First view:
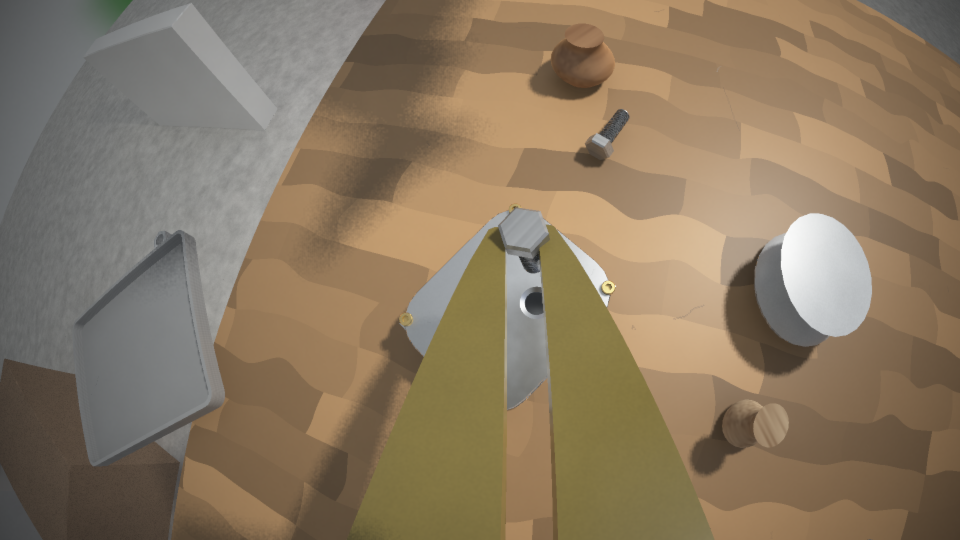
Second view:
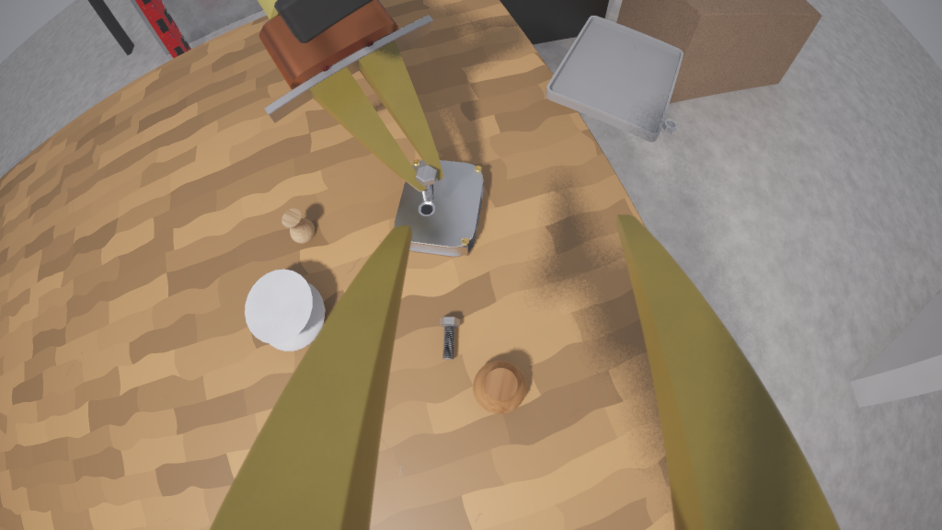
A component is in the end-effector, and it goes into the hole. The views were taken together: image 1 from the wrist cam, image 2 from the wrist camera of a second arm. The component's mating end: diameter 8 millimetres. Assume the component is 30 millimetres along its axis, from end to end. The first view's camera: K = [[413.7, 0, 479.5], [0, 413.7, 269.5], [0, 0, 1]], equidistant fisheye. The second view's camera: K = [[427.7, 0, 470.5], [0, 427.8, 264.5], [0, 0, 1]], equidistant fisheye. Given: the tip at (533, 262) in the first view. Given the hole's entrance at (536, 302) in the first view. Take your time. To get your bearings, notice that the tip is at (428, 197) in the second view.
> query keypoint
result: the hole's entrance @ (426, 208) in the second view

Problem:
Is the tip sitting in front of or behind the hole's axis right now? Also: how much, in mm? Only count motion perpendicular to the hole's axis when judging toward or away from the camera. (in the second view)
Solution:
In front, 7.0 mm

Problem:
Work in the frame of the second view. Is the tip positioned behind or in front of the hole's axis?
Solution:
In front

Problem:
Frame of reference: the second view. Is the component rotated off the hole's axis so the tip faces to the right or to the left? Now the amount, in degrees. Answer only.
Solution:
Left, 4°

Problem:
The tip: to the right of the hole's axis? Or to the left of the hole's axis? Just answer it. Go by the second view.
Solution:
Right

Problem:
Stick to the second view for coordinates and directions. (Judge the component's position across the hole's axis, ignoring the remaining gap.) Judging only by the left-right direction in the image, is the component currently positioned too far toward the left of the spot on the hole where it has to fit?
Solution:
No
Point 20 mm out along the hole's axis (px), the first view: (535, 289)
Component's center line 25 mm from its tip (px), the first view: (524, 234)
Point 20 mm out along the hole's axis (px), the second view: (423, 195)
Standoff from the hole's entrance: 25.9 mm
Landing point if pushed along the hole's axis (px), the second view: (432, 215)
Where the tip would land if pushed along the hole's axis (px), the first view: (535, 284)
